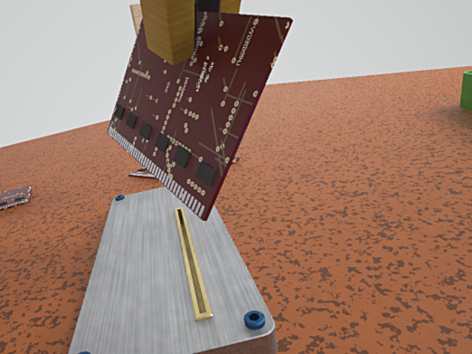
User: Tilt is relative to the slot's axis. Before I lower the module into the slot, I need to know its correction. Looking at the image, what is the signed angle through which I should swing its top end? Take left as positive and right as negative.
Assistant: 32°
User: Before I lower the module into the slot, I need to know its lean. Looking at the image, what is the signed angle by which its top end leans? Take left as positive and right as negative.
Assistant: -32°
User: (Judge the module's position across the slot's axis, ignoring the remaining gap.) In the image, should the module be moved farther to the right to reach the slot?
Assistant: Yes
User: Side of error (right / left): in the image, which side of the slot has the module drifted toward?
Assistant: Left
